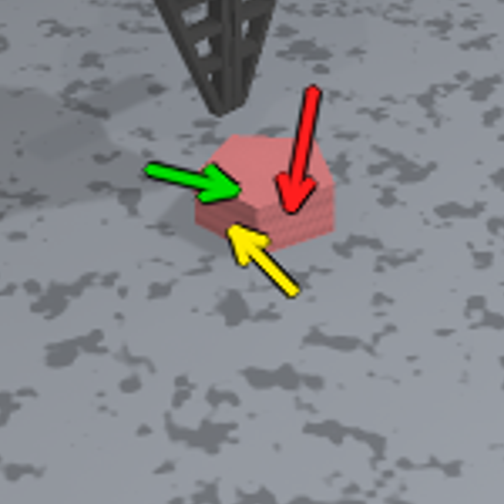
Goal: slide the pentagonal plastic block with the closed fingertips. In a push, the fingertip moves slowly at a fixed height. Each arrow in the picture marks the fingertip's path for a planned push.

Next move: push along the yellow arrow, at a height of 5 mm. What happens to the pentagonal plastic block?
It slides, and turns clockwise by about 15° (seen from above).
